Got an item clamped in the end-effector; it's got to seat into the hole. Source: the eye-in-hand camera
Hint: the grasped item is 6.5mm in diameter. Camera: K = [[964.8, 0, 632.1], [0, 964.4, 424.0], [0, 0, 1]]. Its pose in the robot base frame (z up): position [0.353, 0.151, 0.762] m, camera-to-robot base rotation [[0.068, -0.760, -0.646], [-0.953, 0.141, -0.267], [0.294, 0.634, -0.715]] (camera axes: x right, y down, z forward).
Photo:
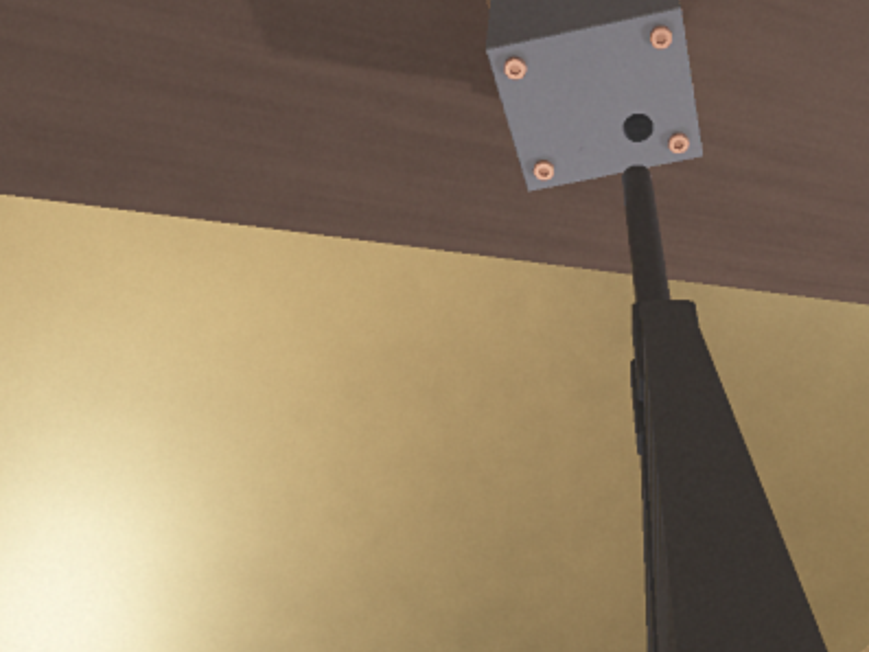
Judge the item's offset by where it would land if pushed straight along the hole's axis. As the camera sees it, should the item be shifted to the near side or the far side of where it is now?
the far side
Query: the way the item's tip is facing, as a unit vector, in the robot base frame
[0.06, -0.23, -0.97]
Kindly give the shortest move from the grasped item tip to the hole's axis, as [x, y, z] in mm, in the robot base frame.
[-7.5, -3.5, 0.3]
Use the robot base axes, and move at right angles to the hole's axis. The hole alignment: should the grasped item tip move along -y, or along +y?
-y
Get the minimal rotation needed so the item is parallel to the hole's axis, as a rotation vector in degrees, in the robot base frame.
[0, 0, 0]
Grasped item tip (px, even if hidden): (636, 176)
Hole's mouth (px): (638, 127)
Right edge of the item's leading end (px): (647, 174)
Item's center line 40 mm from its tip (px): (651, 288)
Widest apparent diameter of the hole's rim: 31 px
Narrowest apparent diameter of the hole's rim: 29 px
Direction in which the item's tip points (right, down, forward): [-0.06, -0.69, 0.72]
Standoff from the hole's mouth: 37 mm
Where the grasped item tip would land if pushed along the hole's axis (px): (626, 98)
